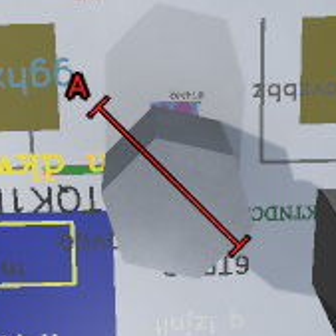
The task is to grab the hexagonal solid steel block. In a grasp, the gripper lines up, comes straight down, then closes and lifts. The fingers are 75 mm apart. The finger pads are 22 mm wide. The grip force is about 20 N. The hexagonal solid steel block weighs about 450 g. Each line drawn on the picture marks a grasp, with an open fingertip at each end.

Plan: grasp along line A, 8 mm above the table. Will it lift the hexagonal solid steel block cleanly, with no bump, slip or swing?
Yes.
